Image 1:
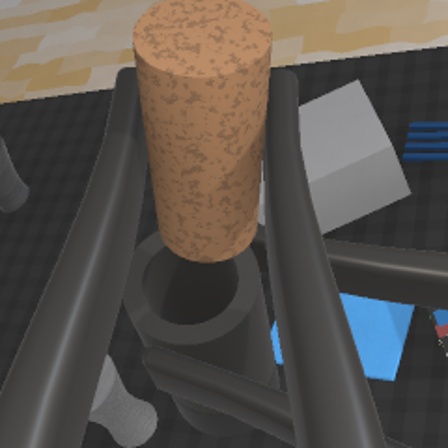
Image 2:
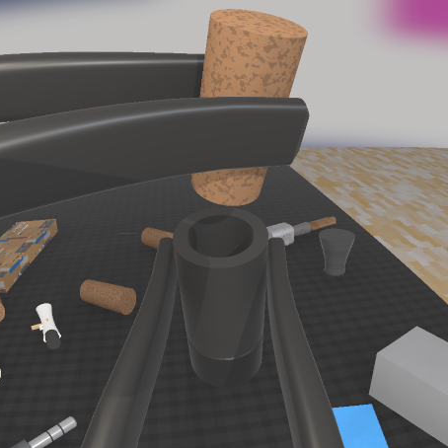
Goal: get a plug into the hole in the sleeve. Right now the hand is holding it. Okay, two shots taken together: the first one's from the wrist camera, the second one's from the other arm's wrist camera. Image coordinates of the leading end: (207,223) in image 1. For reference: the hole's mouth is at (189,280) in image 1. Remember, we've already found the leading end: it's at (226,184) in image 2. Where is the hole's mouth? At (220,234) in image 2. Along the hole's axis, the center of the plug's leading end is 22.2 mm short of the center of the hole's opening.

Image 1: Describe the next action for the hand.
Swing the plug's rear end 8.4° left and 6.6° closer to the camera, pivoting on its leading end. Move the plug 6.5 mm left and 2.0 mm farther from the camera. Then slide it straight in.
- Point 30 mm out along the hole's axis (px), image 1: (163,201)
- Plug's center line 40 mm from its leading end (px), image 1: (202,47)
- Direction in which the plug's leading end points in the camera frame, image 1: [-0.03, 0.74, 0.67]
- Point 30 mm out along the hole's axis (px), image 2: (217,145)
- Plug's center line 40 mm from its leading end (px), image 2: (256,34)
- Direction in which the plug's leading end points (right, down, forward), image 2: [-0.18, 0.68, 0.71]
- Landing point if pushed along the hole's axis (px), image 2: (228,248)
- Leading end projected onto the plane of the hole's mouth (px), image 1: (222,279)
